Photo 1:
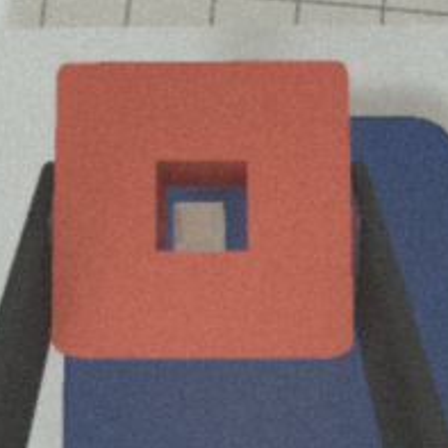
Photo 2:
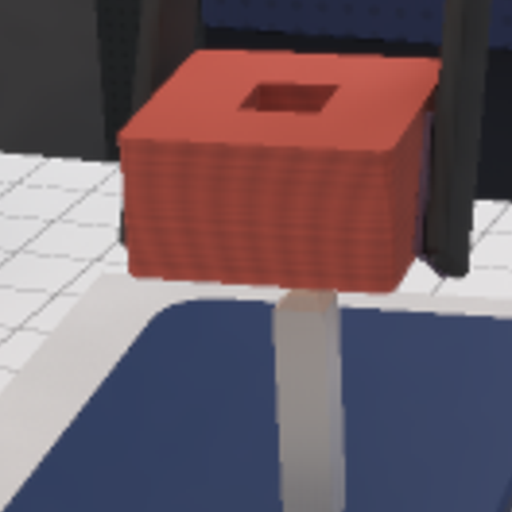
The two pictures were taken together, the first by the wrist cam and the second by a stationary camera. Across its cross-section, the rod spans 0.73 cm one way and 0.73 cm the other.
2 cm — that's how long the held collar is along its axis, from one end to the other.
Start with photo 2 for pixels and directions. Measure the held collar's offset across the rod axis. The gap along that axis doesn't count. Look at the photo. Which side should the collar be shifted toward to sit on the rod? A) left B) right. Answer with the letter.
B

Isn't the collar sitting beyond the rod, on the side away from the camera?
Yes
